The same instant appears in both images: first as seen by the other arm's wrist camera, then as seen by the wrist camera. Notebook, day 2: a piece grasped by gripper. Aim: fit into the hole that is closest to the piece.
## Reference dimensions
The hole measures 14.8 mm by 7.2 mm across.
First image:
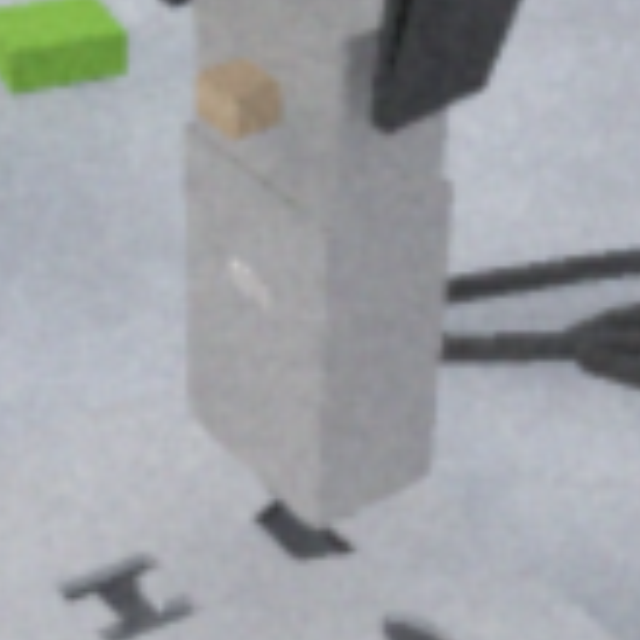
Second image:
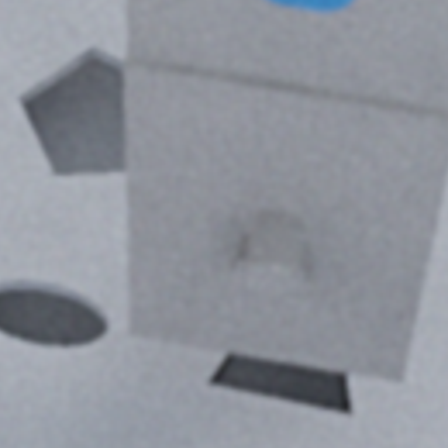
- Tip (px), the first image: (305, 498)
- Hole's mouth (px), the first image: (298, 529)
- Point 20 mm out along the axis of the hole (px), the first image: (304, 402)
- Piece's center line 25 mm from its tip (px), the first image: (310, 338)
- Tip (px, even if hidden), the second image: (276, 330)
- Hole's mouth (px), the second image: (287, 367)
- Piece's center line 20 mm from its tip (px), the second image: (287, 220)
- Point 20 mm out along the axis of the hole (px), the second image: (304, 274)
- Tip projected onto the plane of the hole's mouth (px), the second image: (271, 358)
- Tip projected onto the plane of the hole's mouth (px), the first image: (303, 539)
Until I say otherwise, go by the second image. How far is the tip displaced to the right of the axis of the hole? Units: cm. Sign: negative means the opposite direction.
-0.2
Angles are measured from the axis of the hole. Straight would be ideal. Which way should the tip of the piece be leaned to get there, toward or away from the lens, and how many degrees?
Away from the lens, 3°
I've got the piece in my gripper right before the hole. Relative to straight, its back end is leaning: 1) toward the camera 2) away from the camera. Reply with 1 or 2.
2
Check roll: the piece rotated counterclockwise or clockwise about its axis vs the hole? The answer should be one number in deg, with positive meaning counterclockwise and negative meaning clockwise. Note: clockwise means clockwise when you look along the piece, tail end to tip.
2
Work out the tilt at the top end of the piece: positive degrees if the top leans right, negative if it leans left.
-2°
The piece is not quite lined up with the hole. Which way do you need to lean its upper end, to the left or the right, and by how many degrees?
To the right, 2°
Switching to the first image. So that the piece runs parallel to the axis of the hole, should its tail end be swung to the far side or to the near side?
Far side
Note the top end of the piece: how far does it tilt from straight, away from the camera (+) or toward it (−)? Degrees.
-3°
